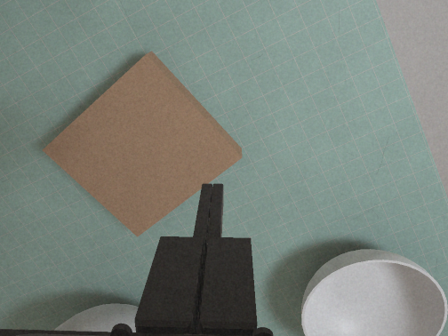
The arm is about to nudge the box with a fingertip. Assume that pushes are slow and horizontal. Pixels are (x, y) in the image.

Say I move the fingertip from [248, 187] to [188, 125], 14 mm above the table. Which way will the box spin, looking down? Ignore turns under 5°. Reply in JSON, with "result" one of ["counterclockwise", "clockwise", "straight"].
{"result": "counterclockwise"}
